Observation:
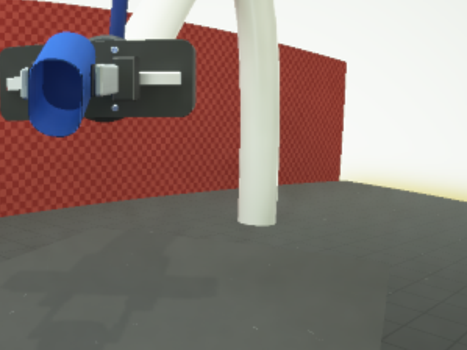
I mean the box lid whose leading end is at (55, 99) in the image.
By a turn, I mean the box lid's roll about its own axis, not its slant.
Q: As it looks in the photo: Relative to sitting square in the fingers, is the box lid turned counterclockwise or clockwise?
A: clockwise
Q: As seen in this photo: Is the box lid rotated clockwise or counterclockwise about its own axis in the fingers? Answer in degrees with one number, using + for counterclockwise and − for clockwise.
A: -12
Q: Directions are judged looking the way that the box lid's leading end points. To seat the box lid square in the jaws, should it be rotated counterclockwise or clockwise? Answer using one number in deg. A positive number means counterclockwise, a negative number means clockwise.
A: -12
